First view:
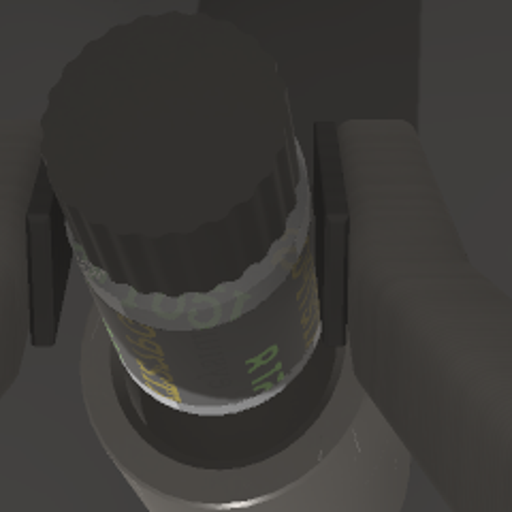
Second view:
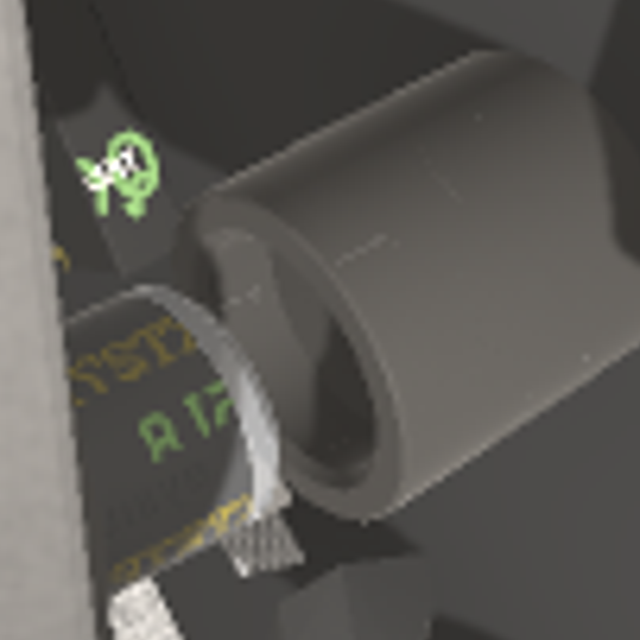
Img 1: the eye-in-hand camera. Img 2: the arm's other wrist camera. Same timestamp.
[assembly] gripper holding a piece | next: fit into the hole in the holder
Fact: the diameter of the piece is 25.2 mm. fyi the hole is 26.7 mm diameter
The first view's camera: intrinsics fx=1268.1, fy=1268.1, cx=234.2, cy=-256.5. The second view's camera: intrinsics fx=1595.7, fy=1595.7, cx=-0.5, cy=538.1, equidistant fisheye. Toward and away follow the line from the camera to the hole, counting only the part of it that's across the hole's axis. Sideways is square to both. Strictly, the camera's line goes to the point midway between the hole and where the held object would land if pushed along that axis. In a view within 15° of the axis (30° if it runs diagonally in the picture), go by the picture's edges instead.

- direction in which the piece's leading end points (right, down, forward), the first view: [0.12, 0.73, 0.67]
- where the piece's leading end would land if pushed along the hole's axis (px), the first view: (233, 337)
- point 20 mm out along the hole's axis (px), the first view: (191, 263)
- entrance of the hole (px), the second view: (281, 362)
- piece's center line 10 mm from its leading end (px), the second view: (127, 438)
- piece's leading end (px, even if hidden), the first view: (219, 306)
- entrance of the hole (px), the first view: (226, 337)
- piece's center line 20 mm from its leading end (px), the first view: (195, 226)
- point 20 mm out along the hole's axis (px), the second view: (119, 457)
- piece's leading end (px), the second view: (210, 395)
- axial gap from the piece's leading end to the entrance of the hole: 8.8 mm
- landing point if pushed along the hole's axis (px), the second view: (279, 354)
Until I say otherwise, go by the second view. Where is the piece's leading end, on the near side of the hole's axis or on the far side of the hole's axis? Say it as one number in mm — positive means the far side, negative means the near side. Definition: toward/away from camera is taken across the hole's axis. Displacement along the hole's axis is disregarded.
-0.6
